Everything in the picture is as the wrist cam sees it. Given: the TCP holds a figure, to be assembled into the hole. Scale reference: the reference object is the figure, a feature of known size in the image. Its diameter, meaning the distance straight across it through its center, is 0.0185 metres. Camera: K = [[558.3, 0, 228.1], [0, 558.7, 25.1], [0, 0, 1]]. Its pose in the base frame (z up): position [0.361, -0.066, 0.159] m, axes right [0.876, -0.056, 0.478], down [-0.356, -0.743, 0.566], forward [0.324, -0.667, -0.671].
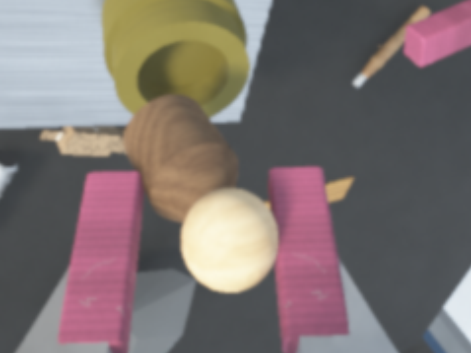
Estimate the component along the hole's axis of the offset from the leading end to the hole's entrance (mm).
18.0 mm
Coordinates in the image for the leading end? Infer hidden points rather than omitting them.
(164, 129)
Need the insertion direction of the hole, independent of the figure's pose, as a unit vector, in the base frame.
[0.27, -0.08, -0.96]
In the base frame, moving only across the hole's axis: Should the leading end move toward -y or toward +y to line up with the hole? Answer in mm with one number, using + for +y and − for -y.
-2.6
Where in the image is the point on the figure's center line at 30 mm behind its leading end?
(225, 231)
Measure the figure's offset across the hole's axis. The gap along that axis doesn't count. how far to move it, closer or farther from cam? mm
farther, 2.7 mm
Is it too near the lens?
Yes
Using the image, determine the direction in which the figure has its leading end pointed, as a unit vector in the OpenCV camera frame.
[-0.45, -0.45, 0.78]
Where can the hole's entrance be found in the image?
(183, 77)
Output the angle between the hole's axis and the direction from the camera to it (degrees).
42.3 degrees
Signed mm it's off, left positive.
6.8 mm
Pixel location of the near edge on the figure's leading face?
(156, 98)
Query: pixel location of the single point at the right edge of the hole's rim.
(229, 67)
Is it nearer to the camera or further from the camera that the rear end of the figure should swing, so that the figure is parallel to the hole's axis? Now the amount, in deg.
further, 5.1 degrees
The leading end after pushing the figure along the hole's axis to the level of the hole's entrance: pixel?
(154, 75)
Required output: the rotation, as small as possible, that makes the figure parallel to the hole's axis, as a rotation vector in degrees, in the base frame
[5, -14, 2]
